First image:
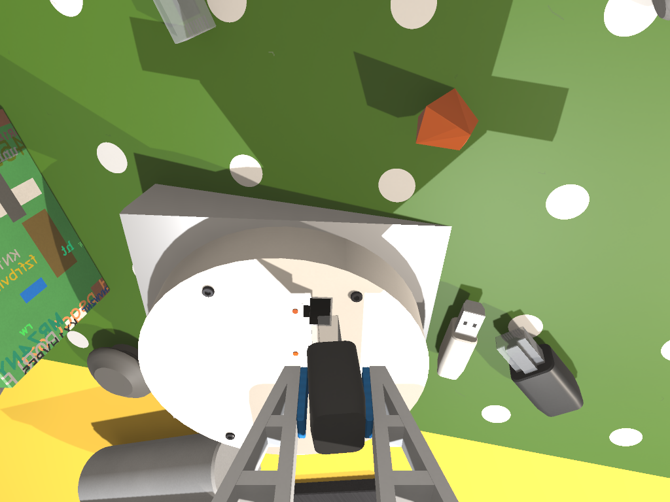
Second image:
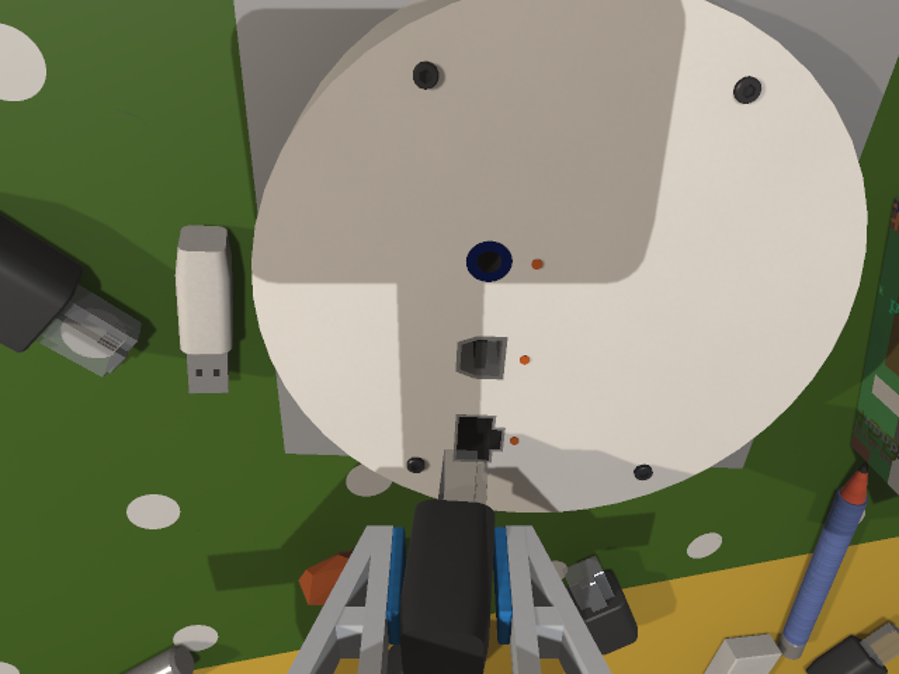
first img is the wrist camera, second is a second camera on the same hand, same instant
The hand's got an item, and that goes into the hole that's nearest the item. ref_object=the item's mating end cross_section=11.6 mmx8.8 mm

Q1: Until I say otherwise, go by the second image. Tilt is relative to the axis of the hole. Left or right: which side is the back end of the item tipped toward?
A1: Left

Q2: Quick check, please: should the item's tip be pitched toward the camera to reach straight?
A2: No

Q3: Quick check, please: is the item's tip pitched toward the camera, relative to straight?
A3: Yes
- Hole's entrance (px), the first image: [320, 311]
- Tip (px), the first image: [328, 328]
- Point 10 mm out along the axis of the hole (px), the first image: [319, 332]
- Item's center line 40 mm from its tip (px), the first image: [339, 433]
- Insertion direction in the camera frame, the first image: [0.00, -0.57, 0.82]
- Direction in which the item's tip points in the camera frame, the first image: [-0.09, -0.52, 0.85]
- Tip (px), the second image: [460, 469]
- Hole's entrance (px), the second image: [474, 438]
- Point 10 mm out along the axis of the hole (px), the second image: [475, 472]
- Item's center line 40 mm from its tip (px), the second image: [442, 657]
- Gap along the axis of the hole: 9 mm
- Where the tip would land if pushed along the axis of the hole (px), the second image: [460, 439]
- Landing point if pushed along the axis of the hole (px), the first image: [328, 311]
